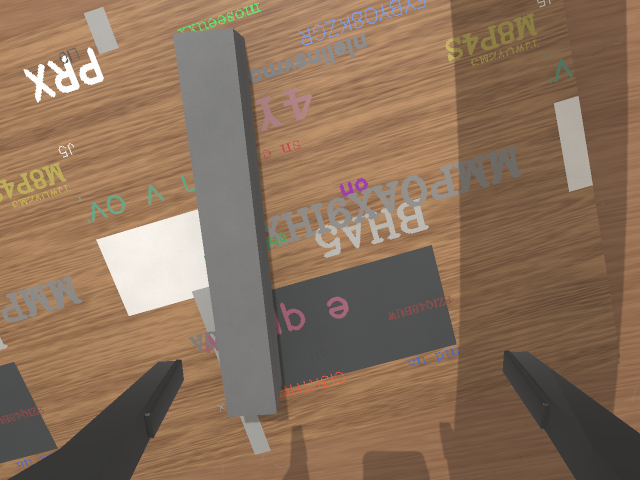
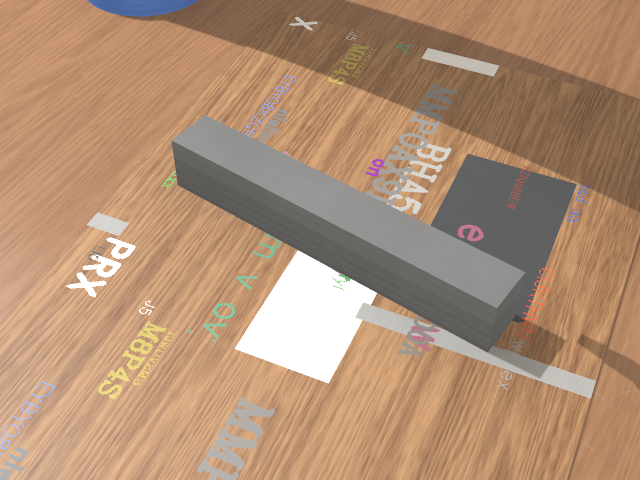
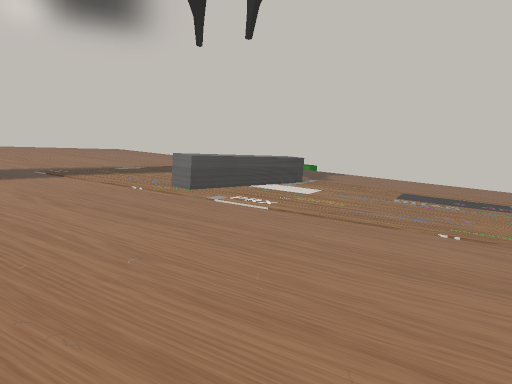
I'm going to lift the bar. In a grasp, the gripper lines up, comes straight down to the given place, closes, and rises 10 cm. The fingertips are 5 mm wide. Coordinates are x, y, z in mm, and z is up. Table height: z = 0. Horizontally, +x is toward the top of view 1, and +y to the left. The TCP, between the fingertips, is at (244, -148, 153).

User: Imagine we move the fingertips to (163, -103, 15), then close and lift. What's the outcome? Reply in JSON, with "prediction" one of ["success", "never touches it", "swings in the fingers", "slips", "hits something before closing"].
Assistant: {"prediction": "success"}

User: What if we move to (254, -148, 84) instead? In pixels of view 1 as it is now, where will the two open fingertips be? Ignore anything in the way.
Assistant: (234, 245) and (439, 239)

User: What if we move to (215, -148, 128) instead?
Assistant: (212, 413) and (462, 407)
